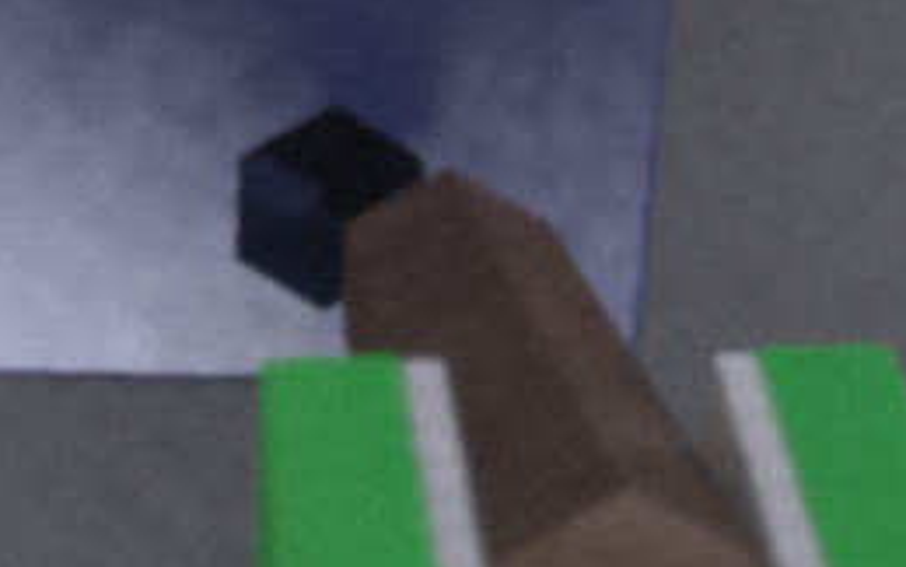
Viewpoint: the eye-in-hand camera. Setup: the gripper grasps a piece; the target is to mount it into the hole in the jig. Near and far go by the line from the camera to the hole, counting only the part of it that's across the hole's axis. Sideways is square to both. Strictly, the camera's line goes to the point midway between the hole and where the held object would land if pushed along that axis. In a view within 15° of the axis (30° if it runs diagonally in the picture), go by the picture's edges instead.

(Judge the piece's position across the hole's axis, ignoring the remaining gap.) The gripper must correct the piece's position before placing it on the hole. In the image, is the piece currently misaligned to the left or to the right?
To the right
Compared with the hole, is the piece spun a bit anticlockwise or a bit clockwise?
anticlockwise
